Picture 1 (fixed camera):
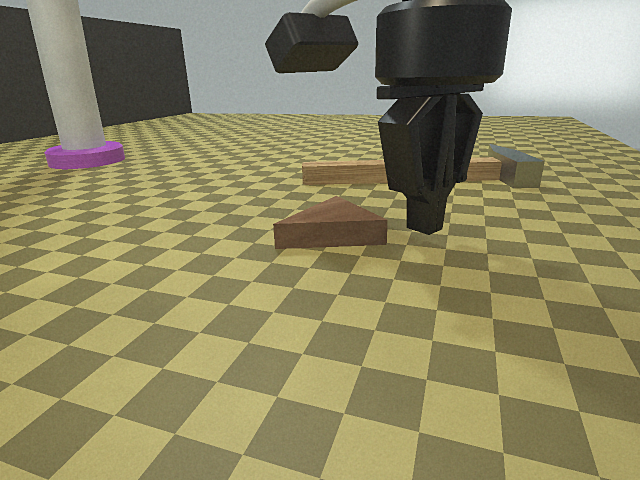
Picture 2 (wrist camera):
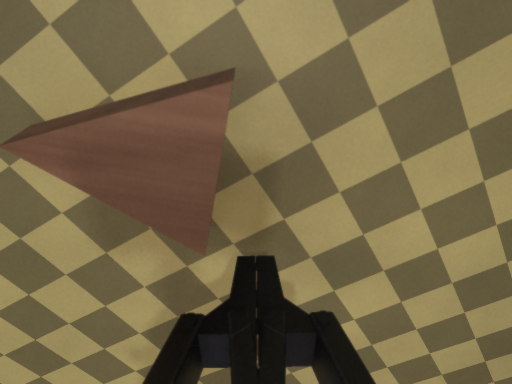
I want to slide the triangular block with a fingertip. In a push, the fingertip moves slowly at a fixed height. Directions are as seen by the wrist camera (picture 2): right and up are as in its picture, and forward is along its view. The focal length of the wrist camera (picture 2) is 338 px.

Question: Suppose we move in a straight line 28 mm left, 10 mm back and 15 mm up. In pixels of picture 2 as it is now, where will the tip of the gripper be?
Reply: (179, 236)

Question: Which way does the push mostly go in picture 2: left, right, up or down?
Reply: left

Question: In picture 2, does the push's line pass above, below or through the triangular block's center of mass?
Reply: Below it

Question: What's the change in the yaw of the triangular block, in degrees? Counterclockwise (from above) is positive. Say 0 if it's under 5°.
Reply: -26
